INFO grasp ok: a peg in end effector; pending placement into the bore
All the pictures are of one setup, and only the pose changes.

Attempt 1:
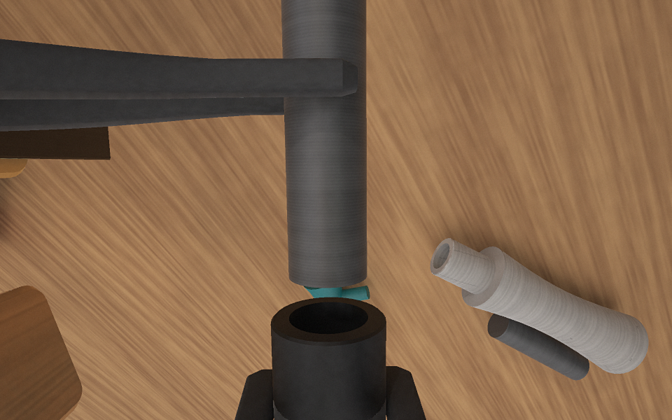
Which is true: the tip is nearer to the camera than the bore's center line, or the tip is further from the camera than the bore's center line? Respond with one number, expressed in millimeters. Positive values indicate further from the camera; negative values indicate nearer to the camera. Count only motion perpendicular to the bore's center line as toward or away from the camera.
0.0
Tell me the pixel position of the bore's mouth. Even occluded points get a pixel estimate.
[328, 316]
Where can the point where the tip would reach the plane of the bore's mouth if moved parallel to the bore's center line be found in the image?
[328, 316]
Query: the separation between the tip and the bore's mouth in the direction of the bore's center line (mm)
7.1 mm

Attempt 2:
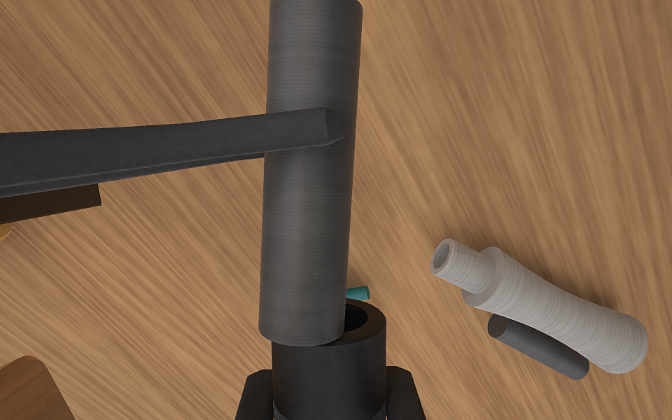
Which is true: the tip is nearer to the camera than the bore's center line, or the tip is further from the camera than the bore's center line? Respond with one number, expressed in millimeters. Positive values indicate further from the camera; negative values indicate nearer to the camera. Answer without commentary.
-5.7
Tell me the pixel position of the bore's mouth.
[328, 316]
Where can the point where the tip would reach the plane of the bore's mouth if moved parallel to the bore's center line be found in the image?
[301, 332]
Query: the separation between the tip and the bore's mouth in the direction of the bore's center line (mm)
0.9 mm

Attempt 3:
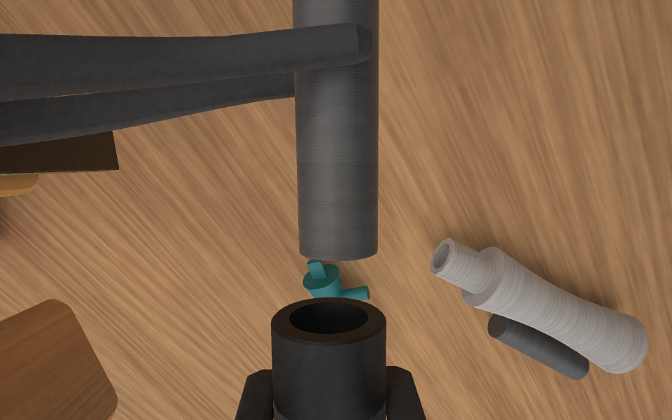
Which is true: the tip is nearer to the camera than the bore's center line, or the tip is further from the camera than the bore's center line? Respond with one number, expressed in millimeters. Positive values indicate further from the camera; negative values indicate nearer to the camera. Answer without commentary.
+0.1
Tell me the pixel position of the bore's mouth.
[328, 316]
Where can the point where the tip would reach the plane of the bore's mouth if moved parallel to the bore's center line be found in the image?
[339, 316]
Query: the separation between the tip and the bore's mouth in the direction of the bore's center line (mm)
11.3 mm

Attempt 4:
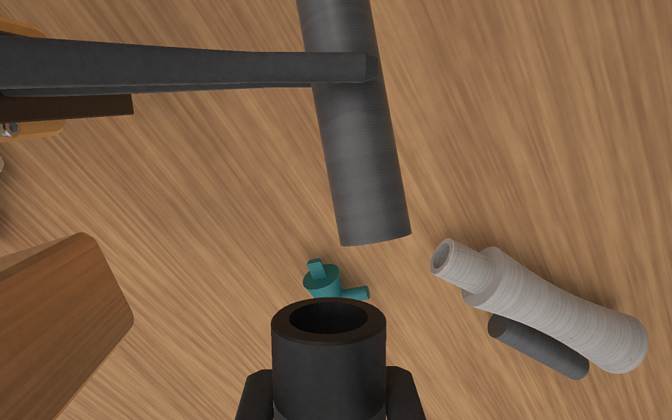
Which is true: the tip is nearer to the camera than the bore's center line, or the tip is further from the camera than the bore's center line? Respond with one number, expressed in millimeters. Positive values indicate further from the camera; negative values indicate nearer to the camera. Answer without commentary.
+6.2
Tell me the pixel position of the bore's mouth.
[328, 316]
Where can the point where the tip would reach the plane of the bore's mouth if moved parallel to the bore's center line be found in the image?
[375, 302]
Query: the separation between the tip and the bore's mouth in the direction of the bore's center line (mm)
11.9 mm

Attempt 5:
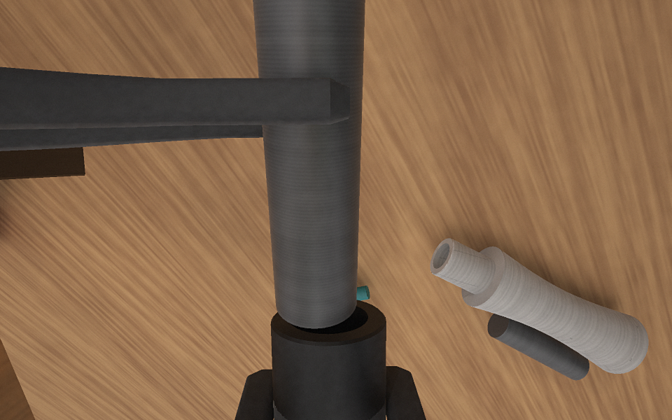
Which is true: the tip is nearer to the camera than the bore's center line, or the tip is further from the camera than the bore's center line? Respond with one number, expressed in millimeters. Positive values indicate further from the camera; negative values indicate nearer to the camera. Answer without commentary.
-2.1
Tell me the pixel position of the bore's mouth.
[328, 316]
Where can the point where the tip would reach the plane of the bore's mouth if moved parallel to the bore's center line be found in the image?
[316, 322]
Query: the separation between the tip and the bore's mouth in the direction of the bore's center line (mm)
3.6 mm

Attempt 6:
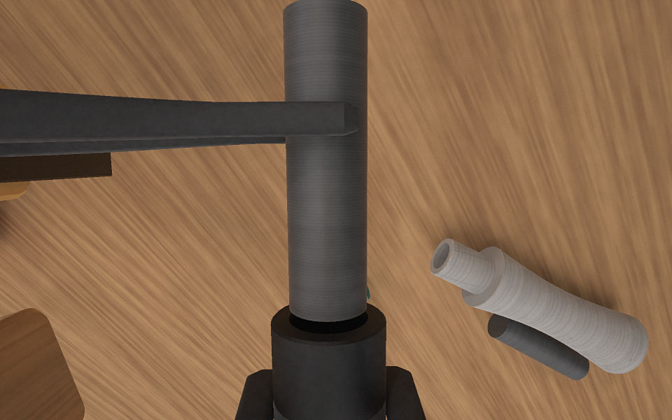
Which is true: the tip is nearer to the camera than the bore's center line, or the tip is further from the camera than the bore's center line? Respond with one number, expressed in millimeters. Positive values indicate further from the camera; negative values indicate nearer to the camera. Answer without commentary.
0.0
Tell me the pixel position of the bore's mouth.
[328, 316]
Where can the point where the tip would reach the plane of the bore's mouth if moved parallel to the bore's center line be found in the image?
[328, 316]
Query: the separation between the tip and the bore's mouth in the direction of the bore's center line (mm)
1.9 mm

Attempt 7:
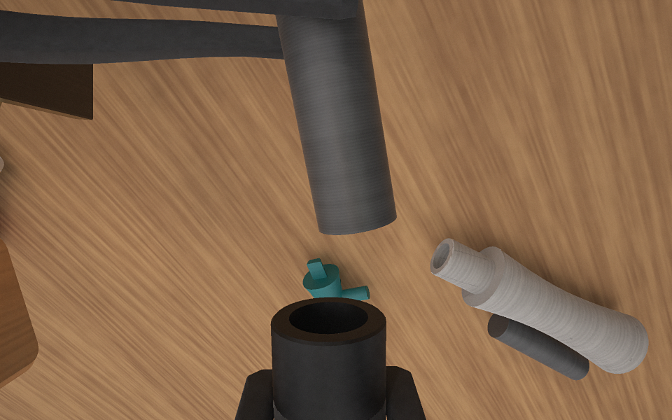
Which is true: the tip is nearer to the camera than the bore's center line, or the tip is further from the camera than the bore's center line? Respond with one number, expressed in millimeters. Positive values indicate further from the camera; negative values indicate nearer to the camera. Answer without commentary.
+0.4
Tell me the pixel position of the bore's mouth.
[328, 316]
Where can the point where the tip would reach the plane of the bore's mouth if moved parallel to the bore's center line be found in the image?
[358, 315]
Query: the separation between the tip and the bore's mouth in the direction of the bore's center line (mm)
15.8 mm

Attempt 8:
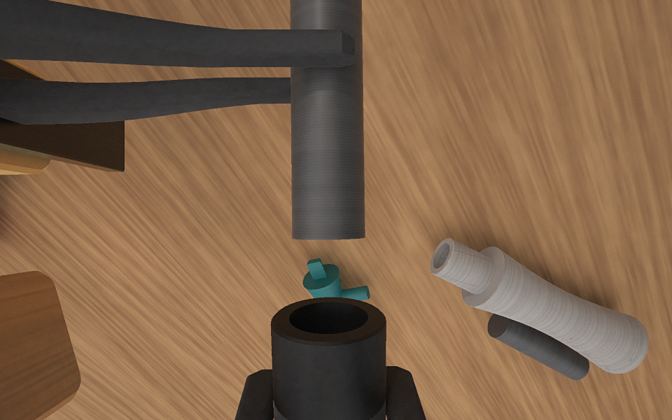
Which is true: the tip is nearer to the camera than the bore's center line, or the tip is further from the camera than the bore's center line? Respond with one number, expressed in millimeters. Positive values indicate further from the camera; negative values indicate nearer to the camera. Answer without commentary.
+4.9
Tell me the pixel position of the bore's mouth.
[328, 316]
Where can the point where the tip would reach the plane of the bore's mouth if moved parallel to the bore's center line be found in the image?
[329, 305]
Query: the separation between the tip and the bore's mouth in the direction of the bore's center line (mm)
12.4 mm
